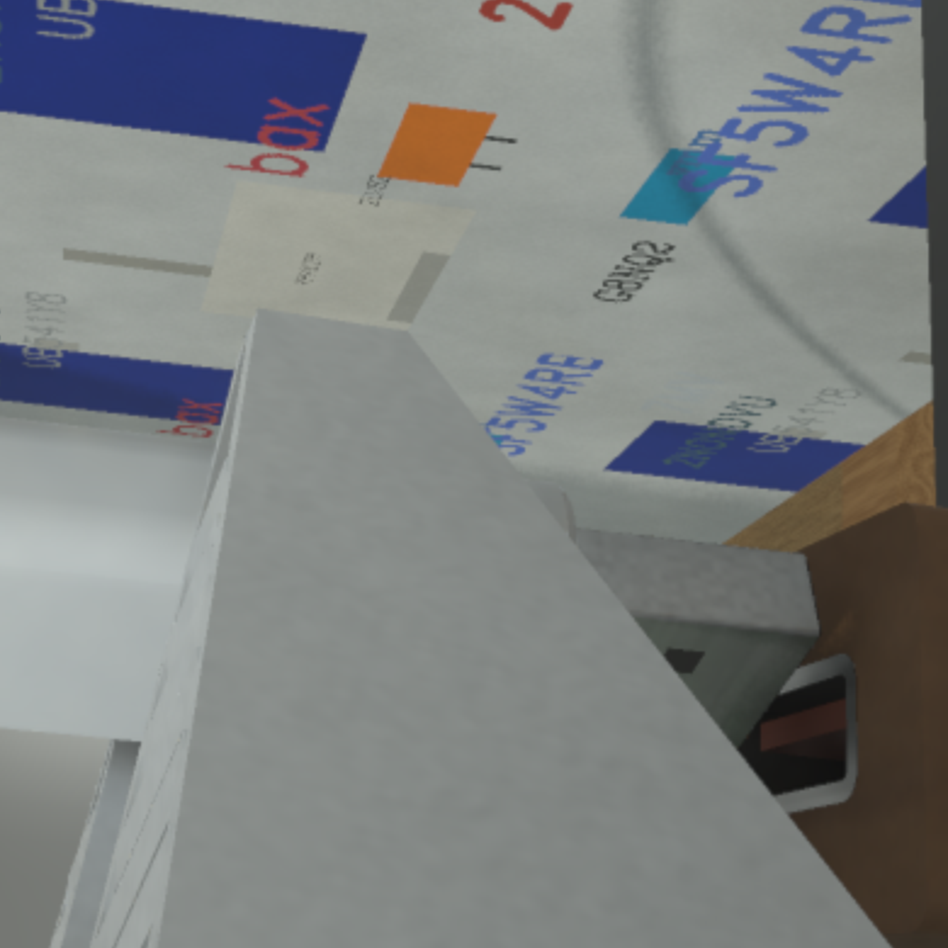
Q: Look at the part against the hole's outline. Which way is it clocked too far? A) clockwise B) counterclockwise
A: B

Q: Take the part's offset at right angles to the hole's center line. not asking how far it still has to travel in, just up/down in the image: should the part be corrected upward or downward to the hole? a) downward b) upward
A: a

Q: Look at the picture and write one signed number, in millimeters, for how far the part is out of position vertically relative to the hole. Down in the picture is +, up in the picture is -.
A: -3.7 mm

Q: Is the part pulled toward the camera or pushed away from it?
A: pulled

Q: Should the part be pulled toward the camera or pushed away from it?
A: pushed

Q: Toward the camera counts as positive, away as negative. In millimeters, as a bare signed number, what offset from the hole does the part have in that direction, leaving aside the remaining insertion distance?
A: 2.1

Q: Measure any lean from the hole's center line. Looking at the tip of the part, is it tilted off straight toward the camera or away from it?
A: Toward

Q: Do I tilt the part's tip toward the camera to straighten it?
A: No.

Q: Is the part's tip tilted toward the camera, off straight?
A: Yes.
